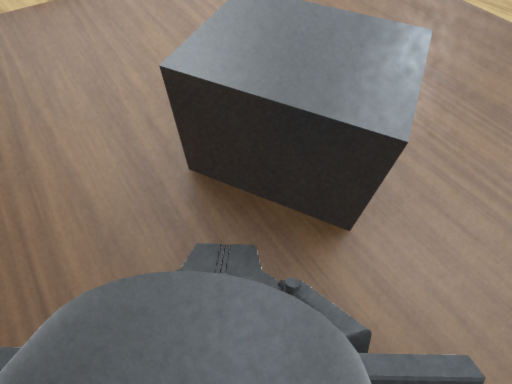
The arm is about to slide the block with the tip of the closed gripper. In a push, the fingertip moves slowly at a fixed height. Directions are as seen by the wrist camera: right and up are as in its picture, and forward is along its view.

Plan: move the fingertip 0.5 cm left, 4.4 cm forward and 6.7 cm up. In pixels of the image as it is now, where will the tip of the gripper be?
(224, 109)

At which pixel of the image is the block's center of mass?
(295, 108)

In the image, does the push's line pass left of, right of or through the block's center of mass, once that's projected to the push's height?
Left of it

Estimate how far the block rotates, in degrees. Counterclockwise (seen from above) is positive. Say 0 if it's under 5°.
-25
